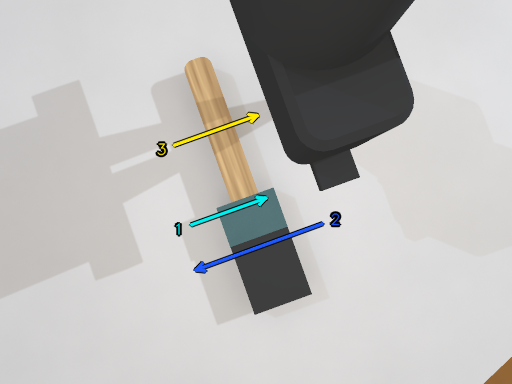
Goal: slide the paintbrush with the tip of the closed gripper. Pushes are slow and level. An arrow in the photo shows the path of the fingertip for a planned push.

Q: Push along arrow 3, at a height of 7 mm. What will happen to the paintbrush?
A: It slides, and turns clockwise by about 25° (seen from above).
